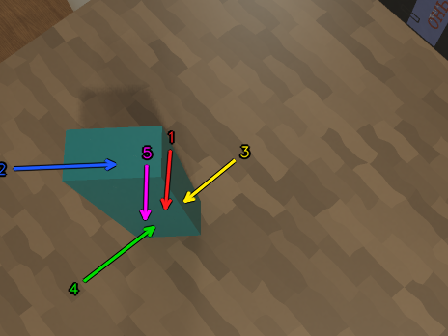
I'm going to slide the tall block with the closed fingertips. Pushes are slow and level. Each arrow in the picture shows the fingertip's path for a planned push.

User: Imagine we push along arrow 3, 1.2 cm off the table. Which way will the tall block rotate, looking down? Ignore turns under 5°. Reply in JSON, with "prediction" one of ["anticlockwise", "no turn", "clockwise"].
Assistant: {"prediction": "clockwise"}
